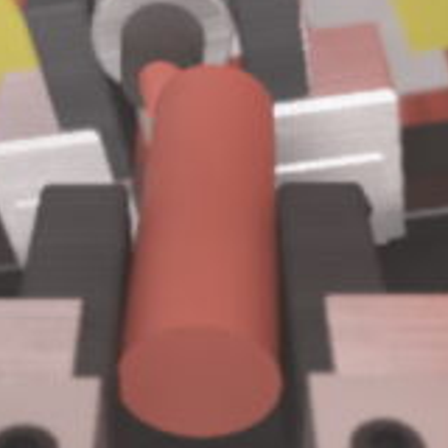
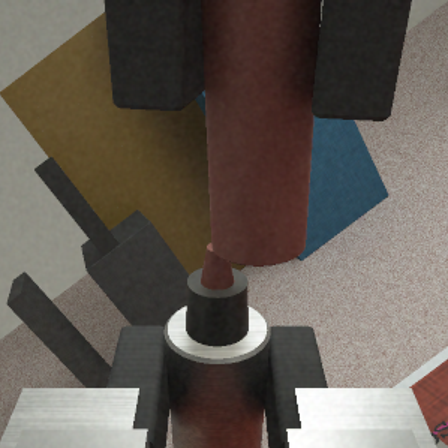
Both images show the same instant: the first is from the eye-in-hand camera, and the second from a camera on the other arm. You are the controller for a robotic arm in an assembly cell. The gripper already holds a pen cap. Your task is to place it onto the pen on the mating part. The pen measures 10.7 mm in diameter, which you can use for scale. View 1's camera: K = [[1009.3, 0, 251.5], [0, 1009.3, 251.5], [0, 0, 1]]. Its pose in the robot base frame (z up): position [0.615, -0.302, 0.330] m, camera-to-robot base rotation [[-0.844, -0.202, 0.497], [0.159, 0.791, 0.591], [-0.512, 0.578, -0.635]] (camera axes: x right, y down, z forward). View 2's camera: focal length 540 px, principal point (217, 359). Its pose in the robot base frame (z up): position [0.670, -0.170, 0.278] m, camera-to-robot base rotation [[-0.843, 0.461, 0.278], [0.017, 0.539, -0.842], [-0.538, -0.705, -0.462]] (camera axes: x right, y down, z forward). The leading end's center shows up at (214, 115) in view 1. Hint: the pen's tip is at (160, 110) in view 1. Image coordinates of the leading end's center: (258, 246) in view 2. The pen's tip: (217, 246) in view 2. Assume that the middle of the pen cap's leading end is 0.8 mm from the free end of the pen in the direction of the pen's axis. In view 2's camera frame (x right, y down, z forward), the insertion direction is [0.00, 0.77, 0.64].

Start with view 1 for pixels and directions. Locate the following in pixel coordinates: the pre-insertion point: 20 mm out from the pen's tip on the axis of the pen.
(155, 227)
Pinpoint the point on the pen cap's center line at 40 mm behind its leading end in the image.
(199, 374)
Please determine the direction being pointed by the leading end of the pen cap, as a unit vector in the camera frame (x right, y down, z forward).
[0.00, -0.65, 0.76]
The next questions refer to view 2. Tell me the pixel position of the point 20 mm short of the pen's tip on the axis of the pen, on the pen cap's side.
(217, 105)
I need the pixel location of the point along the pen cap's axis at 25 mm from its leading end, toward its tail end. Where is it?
(260, 55)
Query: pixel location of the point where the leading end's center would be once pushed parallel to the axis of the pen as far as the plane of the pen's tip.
(258, 250)
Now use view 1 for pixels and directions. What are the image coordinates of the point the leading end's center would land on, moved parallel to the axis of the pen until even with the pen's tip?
(214, 111)
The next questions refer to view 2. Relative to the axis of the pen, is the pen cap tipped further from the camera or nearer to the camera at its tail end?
further
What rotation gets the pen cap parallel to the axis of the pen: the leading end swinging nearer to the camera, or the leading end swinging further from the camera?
further
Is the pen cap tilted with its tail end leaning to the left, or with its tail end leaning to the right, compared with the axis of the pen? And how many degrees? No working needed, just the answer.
left, 2°
